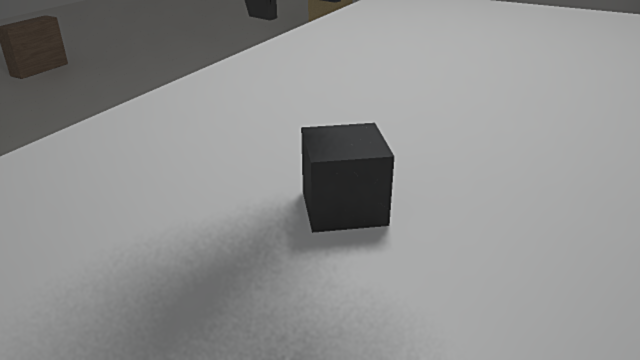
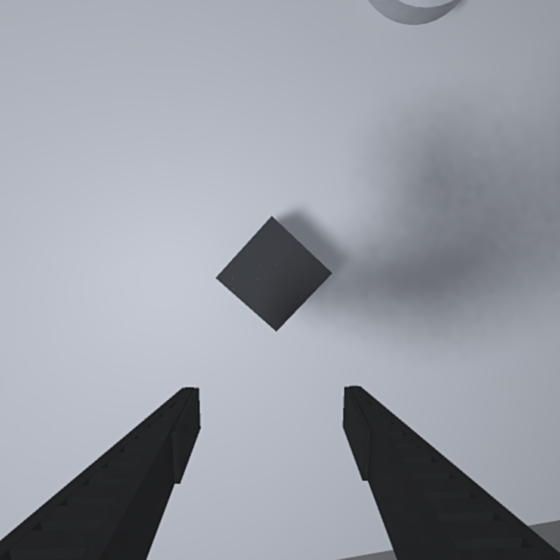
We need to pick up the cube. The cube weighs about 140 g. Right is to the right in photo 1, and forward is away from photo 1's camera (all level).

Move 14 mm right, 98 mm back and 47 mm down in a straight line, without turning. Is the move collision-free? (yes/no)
yes
